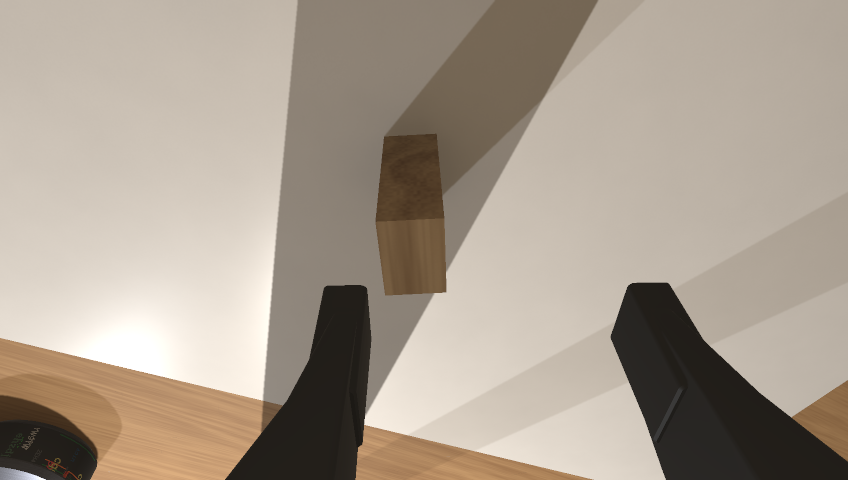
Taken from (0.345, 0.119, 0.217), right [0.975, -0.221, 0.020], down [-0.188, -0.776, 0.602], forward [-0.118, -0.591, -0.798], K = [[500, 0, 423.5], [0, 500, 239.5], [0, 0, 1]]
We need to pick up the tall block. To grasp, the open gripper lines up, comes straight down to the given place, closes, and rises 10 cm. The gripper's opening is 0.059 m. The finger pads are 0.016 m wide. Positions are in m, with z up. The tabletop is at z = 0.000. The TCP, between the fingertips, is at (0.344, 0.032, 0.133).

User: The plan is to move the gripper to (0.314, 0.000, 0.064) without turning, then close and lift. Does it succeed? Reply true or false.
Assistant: true
